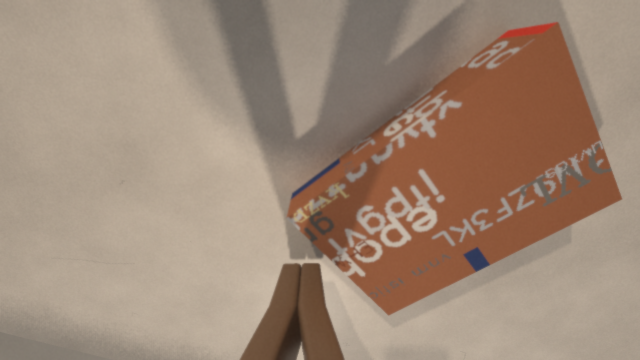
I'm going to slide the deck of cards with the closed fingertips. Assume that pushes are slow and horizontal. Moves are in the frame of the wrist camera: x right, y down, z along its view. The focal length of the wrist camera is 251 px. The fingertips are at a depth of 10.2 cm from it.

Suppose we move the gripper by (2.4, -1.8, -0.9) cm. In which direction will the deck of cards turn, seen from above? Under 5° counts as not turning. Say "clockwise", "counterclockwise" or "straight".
straight

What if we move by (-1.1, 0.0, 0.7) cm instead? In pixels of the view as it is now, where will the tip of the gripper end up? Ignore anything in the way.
(277, 278)

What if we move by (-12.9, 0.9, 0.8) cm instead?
(10, 298)

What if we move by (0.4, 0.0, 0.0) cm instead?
(311, 285)
